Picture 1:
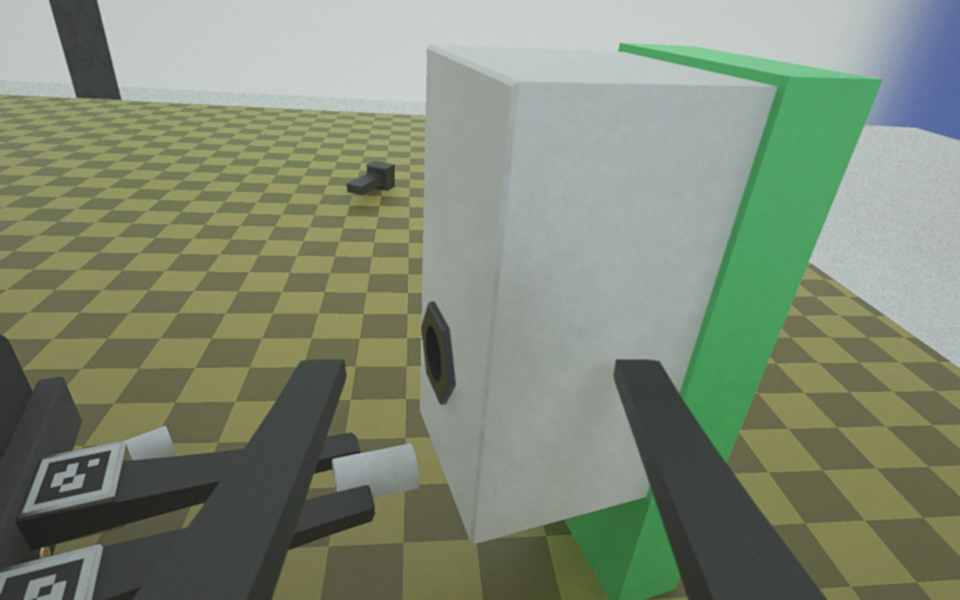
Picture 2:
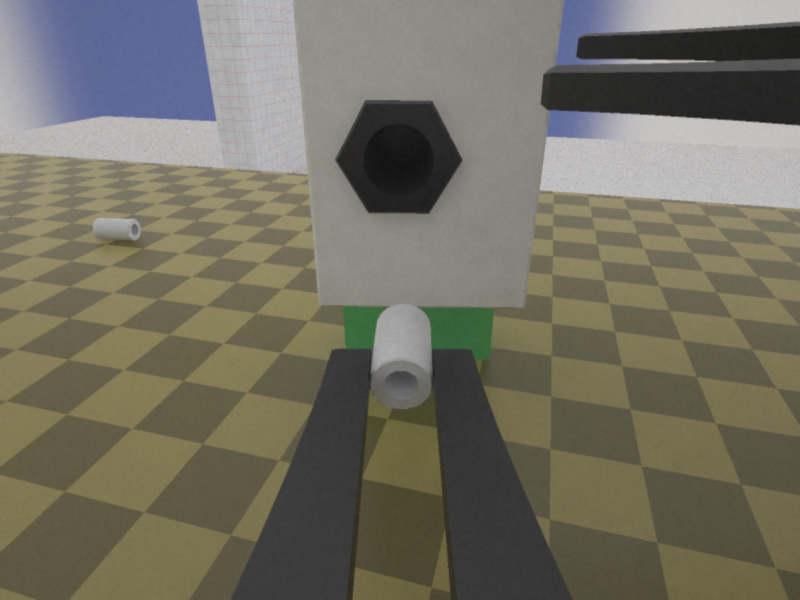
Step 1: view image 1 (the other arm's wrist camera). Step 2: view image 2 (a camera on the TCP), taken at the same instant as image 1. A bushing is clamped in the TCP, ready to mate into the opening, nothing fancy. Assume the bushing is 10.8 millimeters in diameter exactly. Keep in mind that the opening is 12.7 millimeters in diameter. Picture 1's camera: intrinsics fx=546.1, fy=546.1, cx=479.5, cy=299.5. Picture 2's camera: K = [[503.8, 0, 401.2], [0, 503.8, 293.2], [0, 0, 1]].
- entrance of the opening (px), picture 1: (433, 353)
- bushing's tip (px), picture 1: (413, 465)
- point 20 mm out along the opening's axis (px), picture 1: (340, 367)
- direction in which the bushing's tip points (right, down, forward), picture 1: [0.94, -0.11, 0.33]
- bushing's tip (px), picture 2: (403, 327)
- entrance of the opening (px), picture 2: (398, 160)
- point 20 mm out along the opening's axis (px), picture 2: (394, 191)
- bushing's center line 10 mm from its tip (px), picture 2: (402, 355)
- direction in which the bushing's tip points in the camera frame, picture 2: [0.02, -0.46, 0.89]
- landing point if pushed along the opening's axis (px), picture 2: (403, 316)
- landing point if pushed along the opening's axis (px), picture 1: (431, 462)

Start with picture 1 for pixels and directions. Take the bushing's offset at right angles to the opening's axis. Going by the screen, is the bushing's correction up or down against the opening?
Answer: The correction is up on the screen.

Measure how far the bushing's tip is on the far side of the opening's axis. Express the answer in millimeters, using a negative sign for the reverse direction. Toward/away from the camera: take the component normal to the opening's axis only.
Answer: 21

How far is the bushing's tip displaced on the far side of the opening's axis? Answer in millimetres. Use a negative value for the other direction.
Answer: 21

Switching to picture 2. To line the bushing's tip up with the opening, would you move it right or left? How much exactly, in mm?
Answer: left, 3 mm

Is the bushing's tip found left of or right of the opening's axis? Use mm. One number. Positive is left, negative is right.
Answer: -3
